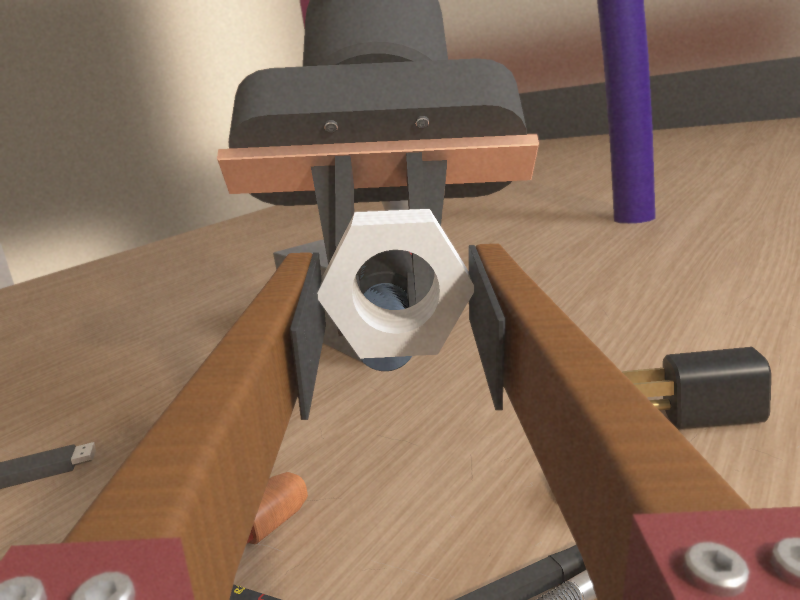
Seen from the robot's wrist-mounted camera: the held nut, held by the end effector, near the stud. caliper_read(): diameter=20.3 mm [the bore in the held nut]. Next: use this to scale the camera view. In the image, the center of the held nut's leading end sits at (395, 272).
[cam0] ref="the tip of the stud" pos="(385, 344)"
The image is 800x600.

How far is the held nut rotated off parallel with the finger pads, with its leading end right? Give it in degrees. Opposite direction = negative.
0
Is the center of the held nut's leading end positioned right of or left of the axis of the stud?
right
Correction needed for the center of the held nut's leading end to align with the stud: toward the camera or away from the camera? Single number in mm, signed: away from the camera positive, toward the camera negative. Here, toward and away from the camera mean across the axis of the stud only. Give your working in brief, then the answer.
Leading end at (395, 272), stud at (385, 344)
Gap along the axis ≈ 29.4 mm
Pushed straight on, it lands at (393, 246)
Its miss has a component of 97.6 px toward the camera
Scale that way ≈ 3.12 px/mm
Offset = 97.6 / 3.12 = 31.3 mm
Answer: 31.3
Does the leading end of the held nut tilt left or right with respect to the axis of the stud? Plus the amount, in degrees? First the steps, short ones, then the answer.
Leading end at (395, 272)
10 mm back along its center line: (395, 283)
If it were straight, that would be at (395, 283)
The difference has a component of 0.0 px right
At about 4.15 px/mm, that's 0.0 / 4.15 = 0.0 mm
Its tail end leans asin(0.0 / 10) = 0° that way
Answer: 0 degrees
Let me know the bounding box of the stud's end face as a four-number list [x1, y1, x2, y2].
[356, 316, 413, 370]
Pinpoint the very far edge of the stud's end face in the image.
(385, 370)
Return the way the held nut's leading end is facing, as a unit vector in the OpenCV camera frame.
[-0.02, -0.31, 0.95]
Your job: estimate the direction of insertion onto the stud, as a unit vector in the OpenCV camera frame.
[-0.02, -0.31, 0.95]
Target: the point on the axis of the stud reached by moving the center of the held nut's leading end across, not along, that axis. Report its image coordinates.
(385, 384)
